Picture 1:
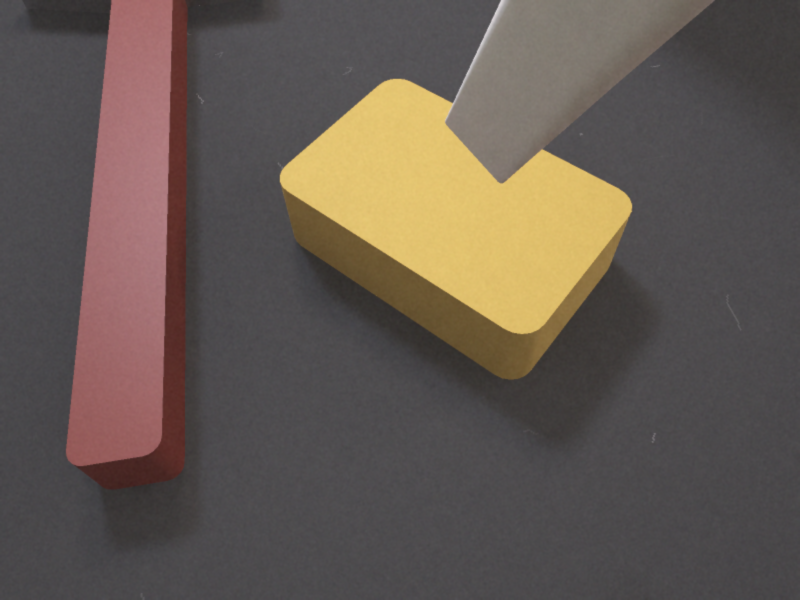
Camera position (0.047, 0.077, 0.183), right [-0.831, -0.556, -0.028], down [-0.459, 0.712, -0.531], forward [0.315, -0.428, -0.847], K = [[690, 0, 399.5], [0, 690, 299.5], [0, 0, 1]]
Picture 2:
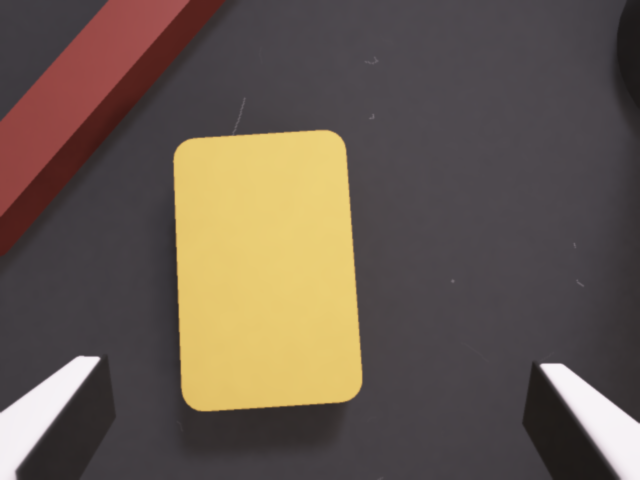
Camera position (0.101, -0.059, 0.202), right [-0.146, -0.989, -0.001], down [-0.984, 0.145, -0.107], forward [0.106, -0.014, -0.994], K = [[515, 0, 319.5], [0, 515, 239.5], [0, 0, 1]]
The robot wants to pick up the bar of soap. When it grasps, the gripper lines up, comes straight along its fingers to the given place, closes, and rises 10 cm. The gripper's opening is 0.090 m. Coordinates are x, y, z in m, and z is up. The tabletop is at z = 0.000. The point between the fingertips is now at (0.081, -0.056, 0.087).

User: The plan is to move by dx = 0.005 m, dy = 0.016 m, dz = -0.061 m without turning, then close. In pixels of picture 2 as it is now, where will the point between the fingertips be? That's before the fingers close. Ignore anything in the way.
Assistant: (271, 348)

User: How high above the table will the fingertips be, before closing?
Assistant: 0.026 m

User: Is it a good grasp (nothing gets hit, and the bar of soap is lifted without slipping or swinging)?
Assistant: Yes

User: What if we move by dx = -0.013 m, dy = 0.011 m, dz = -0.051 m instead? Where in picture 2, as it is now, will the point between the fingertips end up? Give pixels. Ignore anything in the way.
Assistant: (291, 405)

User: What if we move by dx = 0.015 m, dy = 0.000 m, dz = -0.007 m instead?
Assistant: (310, 320)
